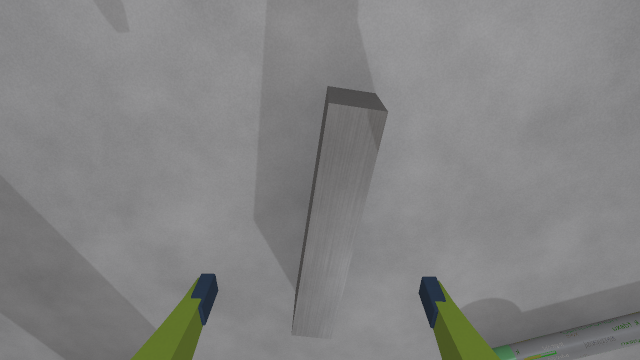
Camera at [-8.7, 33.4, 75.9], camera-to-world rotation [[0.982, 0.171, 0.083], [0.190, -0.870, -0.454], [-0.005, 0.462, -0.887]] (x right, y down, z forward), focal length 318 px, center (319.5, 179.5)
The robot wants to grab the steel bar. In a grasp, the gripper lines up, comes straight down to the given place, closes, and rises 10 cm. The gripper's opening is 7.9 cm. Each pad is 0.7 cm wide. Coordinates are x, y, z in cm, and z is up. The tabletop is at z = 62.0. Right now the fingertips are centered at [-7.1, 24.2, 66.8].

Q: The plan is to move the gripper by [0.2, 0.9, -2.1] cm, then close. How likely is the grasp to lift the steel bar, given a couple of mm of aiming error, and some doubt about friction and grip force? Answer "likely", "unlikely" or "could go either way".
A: could go either way

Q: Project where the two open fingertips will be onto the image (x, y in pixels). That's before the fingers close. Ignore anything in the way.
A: [237, 230] and [418, 233]

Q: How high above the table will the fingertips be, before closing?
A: 2.6 cm
